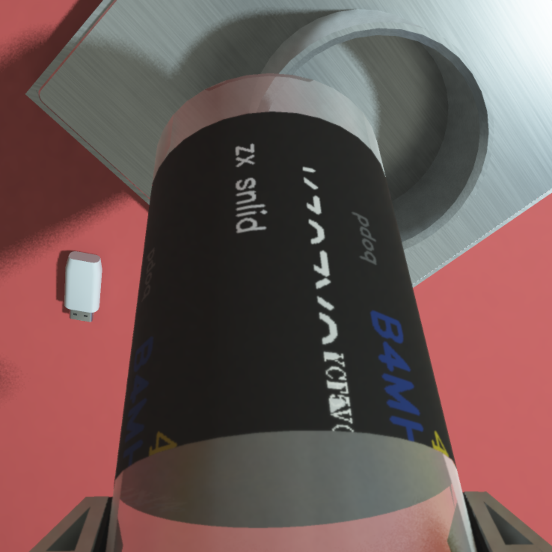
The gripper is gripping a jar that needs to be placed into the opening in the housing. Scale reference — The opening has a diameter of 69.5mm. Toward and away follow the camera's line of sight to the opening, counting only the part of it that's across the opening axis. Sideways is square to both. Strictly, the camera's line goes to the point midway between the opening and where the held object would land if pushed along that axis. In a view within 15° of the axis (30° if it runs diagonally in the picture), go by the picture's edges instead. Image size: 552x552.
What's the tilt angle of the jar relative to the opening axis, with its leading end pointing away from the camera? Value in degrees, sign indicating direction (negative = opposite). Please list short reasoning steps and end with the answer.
Leading end at (266, 168)
50 mm back along its center line: (275, 322)
If it were straight, that would be at (273, 257)
The difference has a component of 71.9 px farther from the camera
At about 4.07 px/mm, that's 71.9 / 4.07 = 17.7 mm
Its rear end leans asin(17.7 / 50) = 21° that way, so its leading end points closer to the camera
=> -21

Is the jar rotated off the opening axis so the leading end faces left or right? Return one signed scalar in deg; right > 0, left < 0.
+7

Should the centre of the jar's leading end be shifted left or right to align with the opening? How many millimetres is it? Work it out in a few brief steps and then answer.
Leading end at (266, 168), opening at (369, 157)
Gap along the axis ≈ 20.6 mm
Pushed straight in, it lands at (265, 145)
Its miss has a component of 95.6 px left
Scale that way ≈ 3.26 px/mm
Offset = 95.6 / 3.26 = 29.3 mm
=> 29.3 mm right

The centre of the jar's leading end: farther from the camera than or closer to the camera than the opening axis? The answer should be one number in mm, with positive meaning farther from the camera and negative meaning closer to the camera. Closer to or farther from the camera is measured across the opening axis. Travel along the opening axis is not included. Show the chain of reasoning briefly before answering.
Leading end at (266, 168), opening at (369, 157)
Gap along the axis ≈ 20.6 mm
Pushed straight in, it lands at (265, 145)
Its miss has a component of 47.1 px closer to the camera
Scale that way ≈ 3.09 px/mm
Offset = 47.1 / 3.09 = 15.2 mm
=> -15.2
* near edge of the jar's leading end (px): (224, 84)
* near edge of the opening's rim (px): (339, 45)
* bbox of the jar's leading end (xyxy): [163, 76, 368, 235]
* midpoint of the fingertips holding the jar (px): (286, 519)
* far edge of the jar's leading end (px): (298, 231)
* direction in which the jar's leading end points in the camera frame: [-0.03, -0.81, 0.58]
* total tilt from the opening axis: 22 degrees
